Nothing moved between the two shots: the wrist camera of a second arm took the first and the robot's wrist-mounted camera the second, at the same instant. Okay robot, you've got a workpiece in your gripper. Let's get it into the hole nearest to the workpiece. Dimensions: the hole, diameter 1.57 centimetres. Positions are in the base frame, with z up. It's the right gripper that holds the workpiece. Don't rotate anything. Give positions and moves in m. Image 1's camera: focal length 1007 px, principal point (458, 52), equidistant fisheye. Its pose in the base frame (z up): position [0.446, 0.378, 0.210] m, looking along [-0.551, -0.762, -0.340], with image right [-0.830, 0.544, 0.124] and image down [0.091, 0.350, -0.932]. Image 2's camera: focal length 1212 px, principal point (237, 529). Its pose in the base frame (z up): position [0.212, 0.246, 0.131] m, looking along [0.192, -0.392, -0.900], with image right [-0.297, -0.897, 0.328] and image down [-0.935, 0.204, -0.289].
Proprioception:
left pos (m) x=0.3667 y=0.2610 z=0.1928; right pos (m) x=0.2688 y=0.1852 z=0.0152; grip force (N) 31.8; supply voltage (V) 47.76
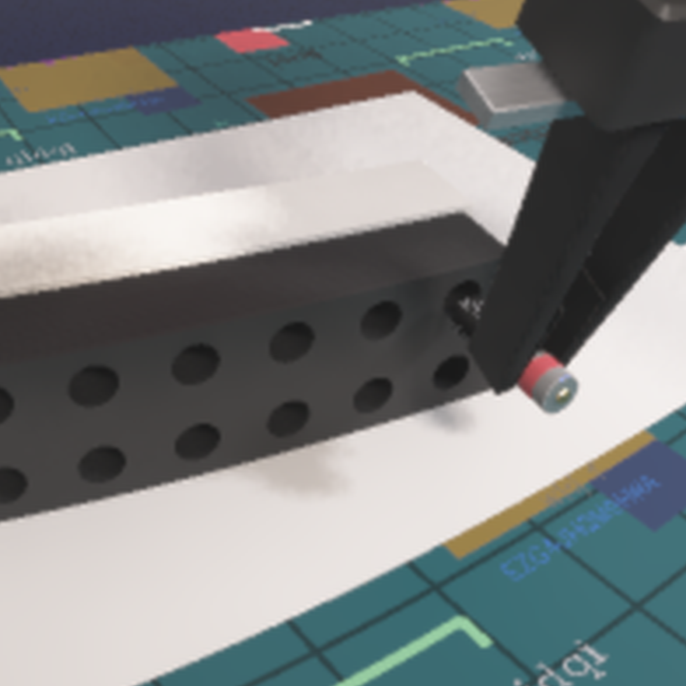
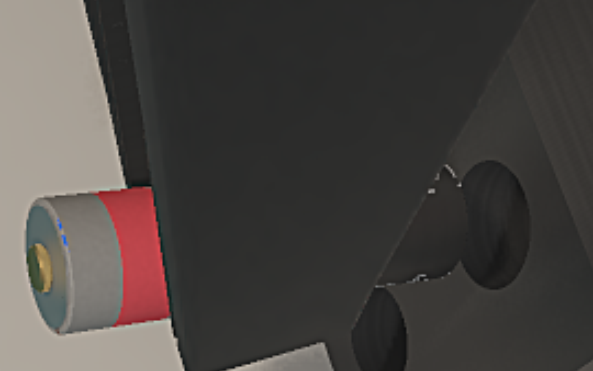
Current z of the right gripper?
0.0152 m
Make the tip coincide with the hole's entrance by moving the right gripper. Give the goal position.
x=0.2667 y=0.1780 z=0.0157
